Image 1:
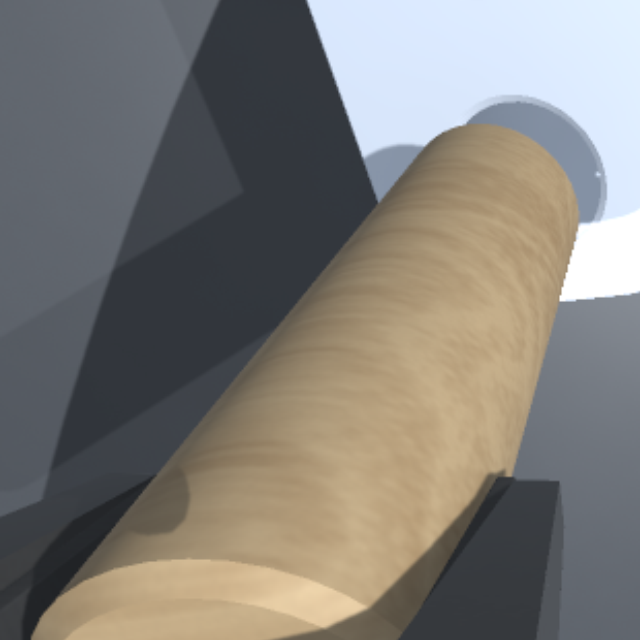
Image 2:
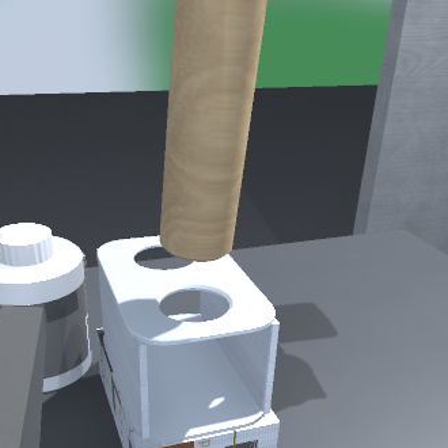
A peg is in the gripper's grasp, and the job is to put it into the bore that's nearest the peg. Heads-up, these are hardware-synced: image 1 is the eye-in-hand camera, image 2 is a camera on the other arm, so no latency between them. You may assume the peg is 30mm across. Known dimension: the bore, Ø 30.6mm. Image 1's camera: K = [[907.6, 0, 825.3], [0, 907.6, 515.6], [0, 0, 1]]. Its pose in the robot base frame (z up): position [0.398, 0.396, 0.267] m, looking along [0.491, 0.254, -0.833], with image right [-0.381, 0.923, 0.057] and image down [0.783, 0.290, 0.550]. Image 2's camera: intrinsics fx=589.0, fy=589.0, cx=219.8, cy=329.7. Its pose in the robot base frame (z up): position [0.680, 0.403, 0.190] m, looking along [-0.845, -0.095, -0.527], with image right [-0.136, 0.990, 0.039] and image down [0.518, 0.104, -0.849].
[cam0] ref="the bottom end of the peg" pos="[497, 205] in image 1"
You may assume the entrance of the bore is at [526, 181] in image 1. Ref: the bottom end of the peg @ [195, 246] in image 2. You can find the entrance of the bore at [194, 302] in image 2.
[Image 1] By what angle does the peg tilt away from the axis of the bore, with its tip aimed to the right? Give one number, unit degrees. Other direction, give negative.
-4
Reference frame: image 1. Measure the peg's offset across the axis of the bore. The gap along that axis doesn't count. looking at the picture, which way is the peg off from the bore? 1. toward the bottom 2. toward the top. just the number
2
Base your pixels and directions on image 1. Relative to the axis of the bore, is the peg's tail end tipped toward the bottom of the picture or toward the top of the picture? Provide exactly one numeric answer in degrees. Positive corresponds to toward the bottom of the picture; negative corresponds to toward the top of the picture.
4
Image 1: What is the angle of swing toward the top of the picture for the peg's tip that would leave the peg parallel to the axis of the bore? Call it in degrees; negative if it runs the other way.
-4
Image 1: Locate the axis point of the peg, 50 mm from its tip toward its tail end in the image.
[438, 322]
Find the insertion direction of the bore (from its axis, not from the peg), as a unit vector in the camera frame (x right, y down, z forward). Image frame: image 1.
[-0.06, -0.55, 0.83]
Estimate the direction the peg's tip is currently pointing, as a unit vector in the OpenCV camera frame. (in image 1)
[-0.12, -0.60, 0.79]
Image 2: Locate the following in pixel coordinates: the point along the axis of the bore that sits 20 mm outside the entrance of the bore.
[195, 260]
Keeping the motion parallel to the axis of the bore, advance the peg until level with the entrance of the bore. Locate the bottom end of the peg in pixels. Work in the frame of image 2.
[194, 300]
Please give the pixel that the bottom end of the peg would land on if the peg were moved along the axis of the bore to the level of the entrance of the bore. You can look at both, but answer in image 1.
[526, 173]
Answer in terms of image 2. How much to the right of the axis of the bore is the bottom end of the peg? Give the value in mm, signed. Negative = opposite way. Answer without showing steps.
0
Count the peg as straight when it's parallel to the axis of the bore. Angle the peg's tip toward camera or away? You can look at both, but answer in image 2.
toward
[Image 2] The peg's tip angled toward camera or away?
away
